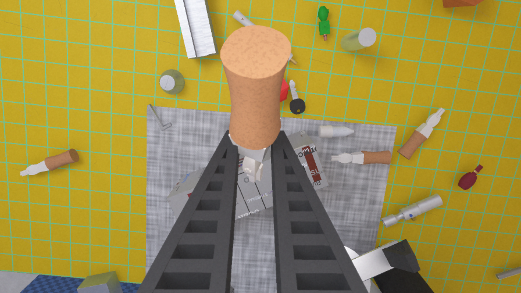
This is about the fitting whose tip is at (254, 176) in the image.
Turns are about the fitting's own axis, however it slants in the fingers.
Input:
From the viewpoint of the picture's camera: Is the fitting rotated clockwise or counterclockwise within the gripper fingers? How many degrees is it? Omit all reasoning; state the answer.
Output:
24° clockwise

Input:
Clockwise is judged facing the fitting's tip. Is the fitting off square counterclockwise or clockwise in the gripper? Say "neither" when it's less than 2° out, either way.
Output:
Counterclockwise
